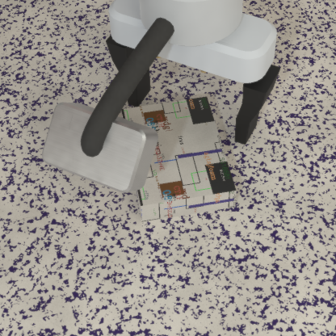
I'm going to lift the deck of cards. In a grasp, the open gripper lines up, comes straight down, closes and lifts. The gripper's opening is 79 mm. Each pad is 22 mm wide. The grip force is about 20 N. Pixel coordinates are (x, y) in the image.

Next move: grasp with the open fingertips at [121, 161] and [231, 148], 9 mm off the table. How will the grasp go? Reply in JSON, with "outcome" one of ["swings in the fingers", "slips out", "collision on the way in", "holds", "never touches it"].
{"outcome": "holds"}
